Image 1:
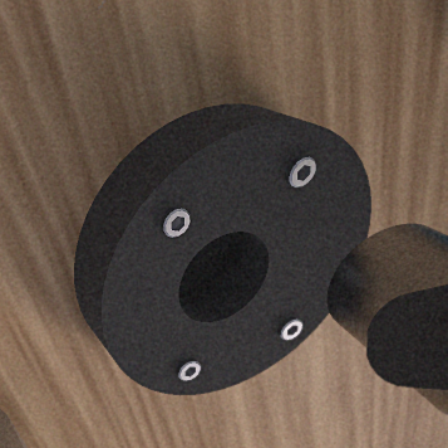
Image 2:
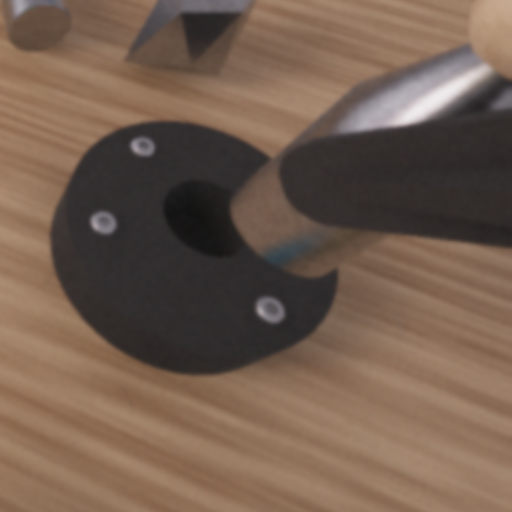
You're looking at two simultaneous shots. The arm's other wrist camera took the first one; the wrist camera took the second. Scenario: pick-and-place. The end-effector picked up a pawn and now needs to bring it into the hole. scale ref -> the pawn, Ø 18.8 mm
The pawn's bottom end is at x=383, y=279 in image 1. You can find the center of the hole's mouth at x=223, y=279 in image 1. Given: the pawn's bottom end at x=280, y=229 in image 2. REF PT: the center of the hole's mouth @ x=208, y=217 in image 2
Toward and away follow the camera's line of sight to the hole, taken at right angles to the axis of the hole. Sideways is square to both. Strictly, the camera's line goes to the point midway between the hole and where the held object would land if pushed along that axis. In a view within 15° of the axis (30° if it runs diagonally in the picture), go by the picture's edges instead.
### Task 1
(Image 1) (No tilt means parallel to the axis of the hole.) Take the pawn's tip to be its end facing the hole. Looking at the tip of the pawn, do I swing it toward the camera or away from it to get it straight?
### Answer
Toward
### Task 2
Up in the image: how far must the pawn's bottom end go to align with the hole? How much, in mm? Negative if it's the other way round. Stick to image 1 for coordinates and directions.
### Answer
-14.6
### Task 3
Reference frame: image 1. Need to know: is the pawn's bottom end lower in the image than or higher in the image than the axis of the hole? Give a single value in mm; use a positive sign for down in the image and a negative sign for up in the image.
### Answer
-14.6
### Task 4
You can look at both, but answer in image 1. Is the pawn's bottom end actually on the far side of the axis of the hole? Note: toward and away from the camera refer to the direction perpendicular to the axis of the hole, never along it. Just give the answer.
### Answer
Yes
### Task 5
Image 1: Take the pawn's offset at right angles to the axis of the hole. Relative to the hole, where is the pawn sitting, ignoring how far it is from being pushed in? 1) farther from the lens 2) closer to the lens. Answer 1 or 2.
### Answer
1
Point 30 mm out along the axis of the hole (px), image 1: x=326, y=359
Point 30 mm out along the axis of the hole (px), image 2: x=292, y=134
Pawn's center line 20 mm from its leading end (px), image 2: x=383, y=154
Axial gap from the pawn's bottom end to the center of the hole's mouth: 23.3 mm
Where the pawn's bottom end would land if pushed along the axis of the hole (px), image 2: x=212, y=280
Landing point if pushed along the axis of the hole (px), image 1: x=292, y=228
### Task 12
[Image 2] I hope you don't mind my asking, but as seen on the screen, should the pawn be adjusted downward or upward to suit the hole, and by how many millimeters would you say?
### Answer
Upward, 10.2 mm
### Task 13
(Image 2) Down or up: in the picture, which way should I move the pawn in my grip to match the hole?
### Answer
up
